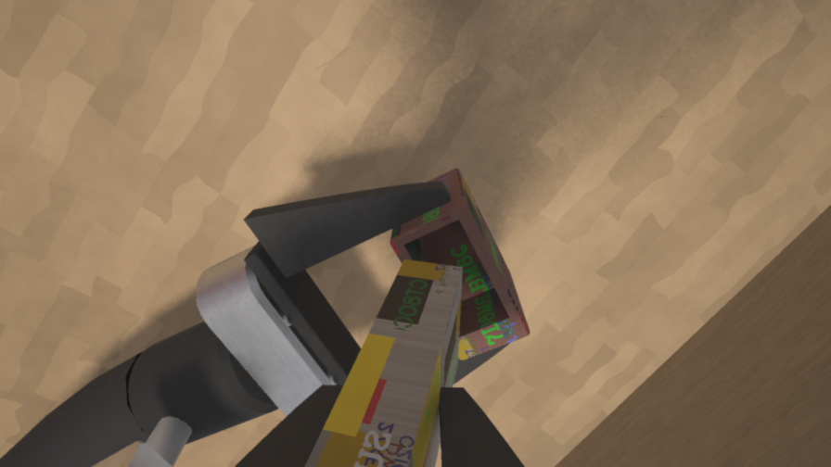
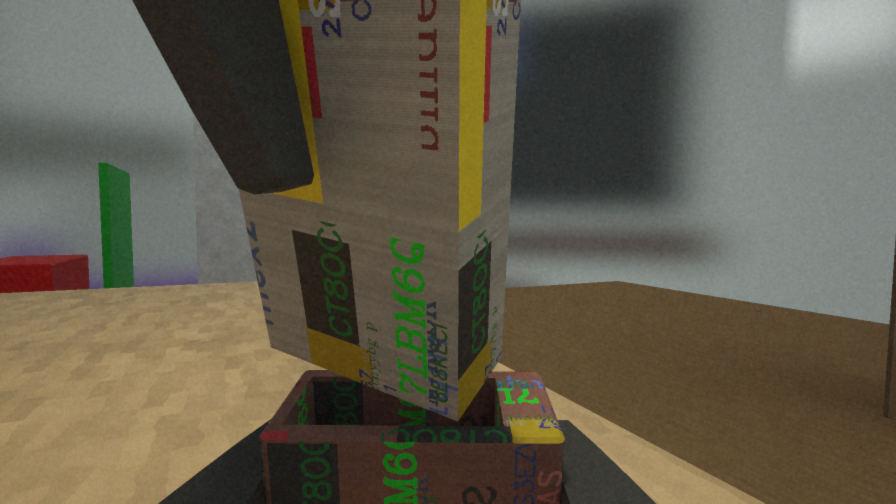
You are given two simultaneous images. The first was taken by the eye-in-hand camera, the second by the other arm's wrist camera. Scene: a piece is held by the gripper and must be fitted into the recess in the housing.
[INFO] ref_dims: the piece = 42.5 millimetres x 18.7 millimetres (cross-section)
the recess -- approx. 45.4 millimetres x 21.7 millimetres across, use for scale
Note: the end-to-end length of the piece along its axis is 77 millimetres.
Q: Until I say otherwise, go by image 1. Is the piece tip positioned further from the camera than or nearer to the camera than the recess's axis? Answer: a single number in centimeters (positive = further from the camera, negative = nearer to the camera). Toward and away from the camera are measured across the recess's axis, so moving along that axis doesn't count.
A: 0.2
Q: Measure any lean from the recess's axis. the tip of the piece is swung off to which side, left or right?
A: right
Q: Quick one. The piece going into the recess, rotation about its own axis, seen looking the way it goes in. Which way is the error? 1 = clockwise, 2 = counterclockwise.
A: 1
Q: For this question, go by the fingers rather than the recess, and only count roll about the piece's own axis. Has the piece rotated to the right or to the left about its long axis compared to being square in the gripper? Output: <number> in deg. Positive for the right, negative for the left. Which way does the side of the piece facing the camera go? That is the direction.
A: -0.7
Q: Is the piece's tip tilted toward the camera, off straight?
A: Yes.
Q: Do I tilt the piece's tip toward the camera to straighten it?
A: No.
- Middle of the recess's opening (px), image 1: (458, 282)
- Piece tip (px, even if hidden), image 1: (433, 313)
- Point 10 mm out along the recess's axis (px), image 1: (460, 297)
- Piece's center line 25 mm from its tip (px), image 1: (415, 368)
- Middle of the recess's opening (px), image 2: (398, 398)
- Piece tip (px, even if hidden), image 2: (384, 355)
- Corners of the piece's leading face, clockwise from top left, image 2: (277, 349), (333, 309), (495, 362), (455, 420)
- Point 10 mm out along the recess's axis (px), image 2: (397, 357)
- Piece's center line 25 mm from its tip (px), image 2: (375, 241)
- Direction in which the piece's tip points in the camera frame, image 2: [0.01, 0.90, 0.43]
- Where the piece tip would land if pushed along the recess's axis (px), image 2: (386, 422)
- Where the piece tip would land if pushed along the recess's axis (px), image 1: (432, 289)
